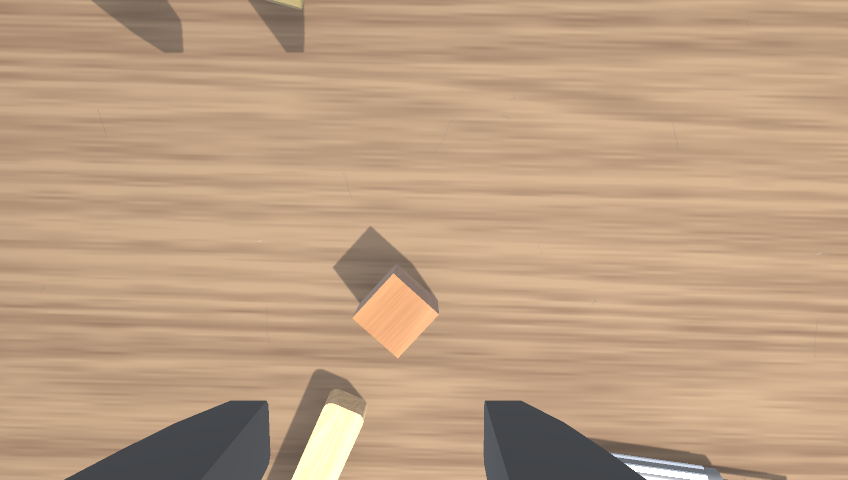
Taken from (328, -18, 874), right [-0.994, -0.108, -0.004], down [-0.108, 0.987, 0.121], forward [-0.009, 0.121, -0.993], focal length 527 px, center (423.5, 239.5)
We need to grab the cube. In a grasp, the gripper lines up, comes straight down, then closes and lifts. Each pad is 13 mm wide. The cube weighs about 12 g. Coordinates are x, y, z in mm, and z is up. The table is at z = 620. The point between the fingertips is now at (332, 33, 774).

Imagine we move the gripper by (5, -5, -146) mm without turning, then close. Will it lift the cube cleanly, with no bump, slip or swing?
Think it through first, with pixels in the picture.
Open fingertips: (350, 271) and (440, 271)
Their height above the table: 7 mm
Way in: clear.
The fingers overlap it by 20 mm from their tips.
They meet a corner or a slope.
That's too steep for friction to hold.
Answer: No
